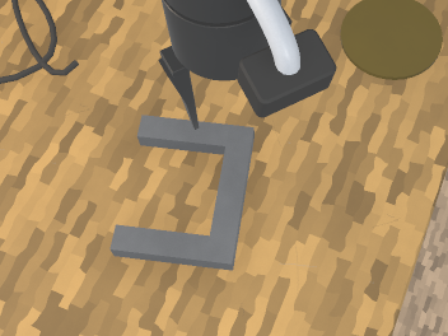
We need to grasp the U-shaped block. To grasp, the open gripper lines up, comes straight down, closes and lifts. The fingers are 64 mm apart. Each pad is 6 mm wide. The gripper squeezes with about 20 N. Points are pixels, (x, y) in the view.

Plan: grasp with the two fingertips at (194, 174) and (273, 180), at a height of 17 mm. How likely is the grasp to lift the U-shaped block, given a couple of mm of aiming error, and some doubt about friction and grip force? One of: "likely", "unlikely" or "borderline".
borderline
